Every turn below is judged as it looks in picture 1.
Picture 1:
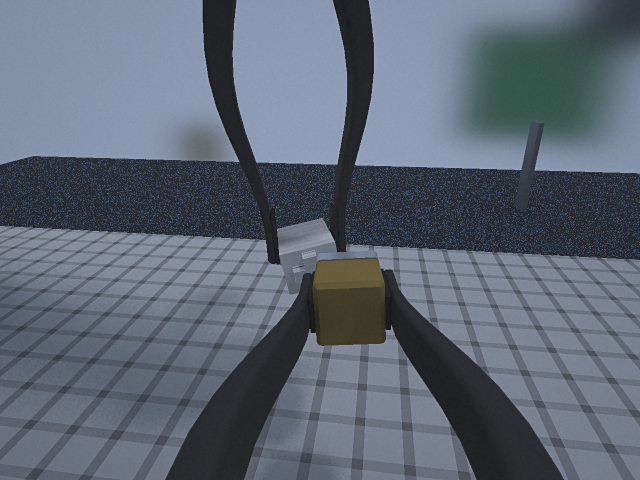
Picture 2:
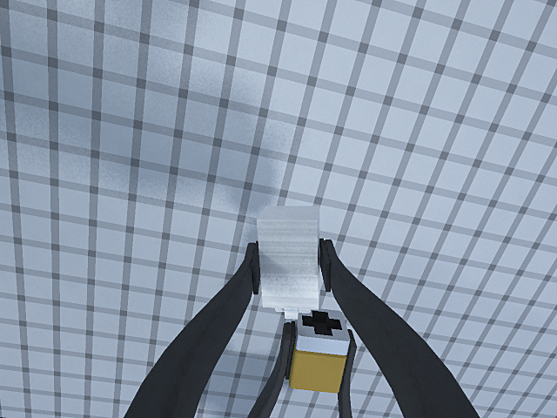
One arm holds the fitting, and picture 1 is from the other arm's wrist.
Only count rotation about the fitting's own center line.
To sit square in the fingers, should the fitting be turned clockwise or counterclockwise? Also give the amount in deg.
clockwise, 8 degrees

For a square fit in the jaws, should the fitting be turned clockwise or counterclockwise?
clockwise
